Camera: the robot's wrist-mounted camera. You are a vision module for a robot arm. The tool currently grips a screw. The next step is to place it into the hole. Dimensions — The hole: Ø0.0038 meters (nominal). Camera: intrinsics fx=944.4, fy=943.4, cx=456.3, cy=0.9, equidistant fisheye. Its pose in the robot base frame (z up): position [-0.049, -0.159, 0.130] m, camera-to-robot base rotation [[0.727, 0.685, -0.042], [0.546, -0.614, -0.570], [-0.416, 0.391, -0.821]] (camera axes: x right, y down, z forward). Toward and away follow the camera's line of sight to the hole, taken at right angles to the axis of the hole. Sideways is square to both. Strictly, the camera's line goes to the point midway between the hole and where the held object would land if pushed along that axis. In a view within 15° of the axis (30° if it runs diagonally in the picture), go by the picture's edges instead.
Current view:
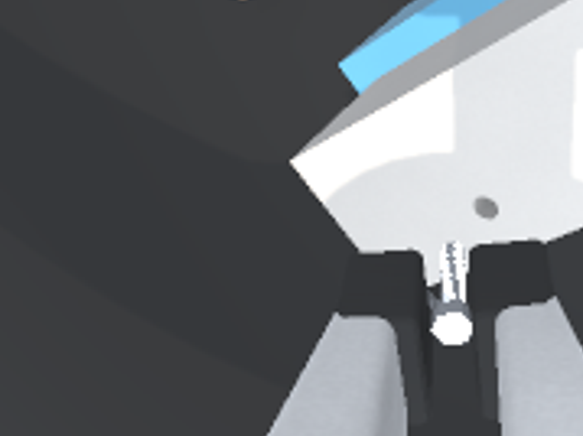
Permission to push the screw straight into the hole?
No. Tilt the screw's back end 16.6° to the left and 21.3° further from the camera, pivoting on its tip. Then push it straight in.

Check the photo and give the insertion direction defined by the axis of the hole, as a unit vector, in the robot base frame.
[0.00, 0.00, -1.00]

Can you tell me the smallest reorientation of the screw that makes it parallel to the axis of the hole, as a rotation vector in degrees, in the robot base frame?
[23, -13, 0]

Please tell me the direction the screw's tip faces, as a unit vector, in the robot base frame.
[-0.21, -0.40, -0.89]

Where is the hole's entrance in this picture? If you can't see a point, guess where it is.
(485, 208)

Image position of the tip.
(453, 251)

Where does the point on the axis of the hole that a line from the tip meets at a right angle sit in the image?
(453, 253)

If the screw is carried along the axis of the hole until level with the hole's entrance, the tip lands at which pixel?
(485, 206)
